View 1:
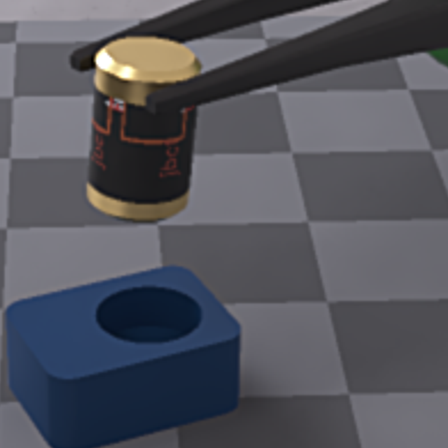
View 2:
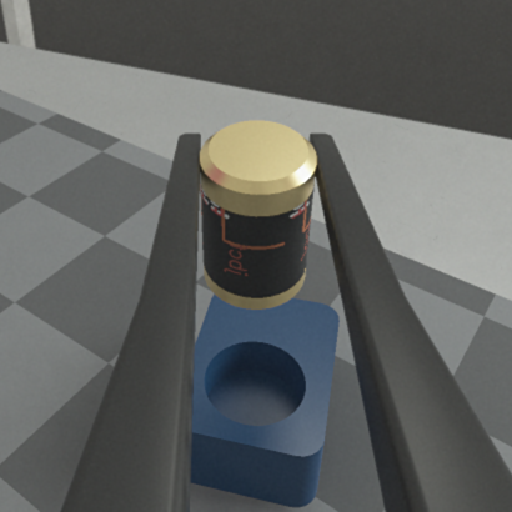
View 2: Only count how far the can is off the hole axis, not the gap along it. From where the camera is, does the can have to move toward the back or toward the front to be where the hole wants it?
front
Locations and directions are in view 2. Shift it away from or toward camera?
Toward
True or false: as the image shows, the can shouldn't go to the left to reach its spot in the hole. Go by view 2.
True
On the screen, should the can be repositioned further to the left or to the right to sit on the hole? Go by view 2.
It should be repositioned further to the right.
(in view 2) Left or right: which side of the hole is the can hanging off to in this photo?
left
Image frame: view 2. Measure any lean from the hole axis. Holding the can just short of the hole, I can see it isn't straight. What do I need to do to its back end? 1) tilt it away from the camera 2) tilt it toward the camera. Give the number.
1
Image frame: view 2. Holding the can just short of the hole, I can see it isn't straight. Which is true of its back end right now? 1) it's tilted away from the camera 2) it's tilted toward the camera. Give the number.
2
